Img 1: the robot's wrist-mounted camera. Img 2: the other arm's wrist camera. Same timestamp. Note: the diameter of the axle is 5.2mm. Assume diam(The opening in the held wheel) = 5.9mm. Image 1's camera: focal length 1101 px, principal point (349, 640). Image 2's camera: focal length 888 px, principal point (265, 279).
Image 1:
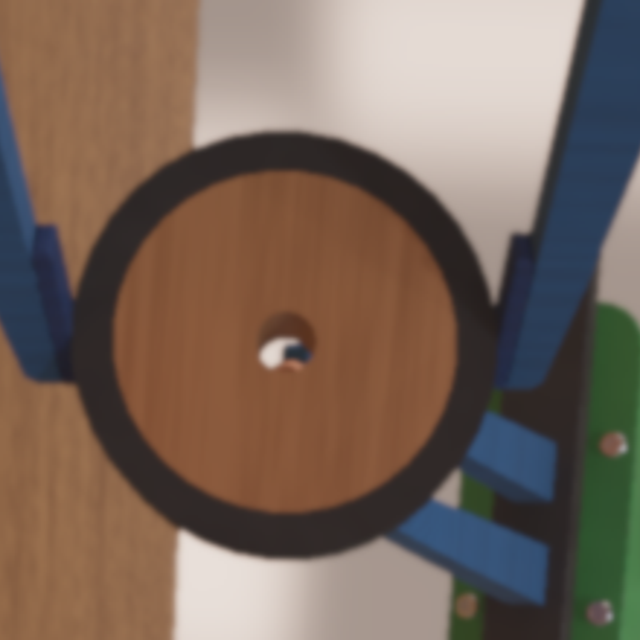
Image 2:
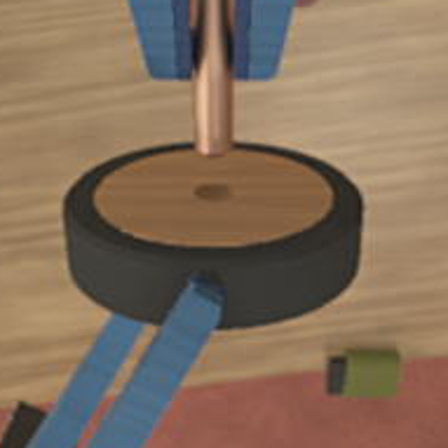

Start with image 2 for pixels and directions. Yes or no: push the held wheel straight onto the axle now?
Yes. It's lined up and straight, so guide it straight on.
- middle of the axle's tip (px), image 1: (288, 381)
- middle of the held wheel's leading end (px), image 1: (286, 367)
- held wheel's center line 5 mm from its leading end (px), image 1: (286, 354)
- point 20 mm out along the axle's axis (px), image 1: (289, 328)
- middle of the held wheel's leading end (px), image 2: (214, 191)
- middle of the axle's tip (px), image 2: (214, 153)
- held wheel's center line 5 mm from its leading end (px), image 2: (214, 224)
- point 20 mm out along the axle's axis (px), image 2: (215, 280)
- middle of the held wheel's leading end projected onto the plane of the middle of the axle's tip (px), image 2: (213, 152)
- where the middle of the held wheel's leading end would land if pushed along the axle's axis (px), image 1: (286, 380)
